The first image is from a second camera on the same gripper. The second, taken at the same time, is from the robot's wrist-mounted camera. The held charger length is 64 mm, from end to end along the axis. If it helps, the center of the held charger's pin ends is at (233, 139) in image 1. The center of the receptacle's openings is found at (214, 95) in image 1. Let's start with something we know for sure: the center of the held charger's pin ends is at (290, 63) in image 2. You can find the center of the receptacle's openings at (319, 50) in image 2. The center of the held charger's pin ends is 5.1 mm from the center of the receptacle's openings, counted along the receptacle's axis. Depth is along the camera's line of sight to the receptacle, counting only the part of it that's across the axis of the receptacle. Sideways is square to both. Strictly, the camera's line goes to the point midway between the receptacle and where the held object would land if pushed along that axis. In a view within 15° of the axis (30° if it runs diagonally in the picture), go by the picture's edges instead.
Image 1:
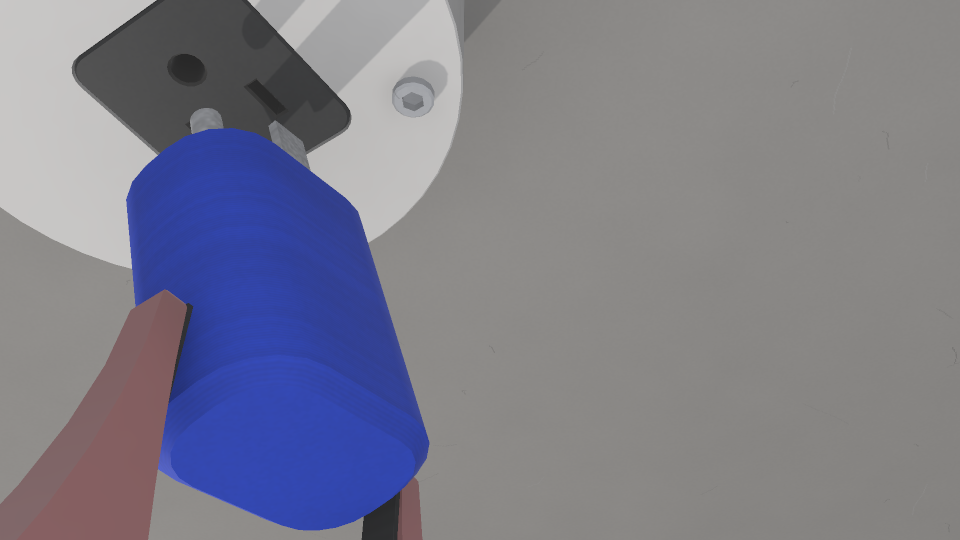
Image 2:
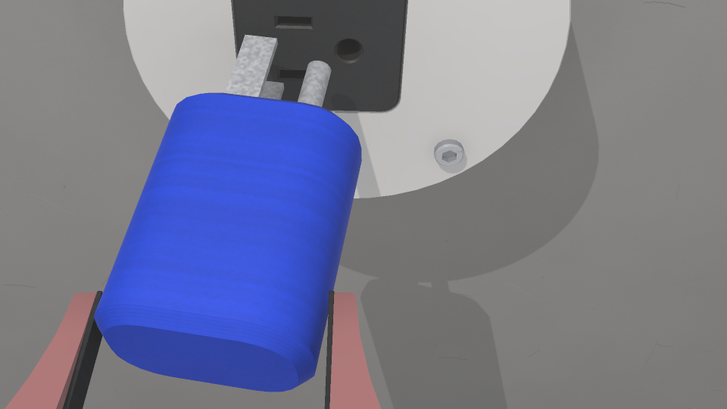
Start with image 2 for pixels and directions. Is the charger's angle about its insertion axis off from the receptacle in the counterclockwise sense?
Yes.

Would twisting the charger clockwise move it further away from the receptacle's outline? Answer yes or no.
No

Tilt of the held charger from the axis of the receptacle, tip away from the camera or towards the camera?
Towards

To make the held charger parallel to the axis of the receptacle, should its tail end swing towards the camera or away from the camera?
Towards

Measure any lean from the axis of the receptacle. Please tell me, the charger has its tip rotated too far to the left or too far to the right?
Too far to the right.

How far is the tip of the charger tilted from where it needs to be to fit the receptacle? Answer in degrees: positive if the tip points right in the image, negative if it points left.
+8°
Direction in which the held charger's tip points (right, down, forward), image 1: [-0.27, -0.68, 0.68]
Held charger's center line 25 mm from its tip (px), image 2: (260, 164)
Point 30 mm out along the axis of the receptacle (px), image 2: (313, 146)
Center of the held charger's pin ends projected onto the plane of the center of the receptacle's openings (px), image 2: (292, 49)
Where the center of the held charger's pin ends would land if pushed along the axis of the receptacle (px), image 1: (238, 119)
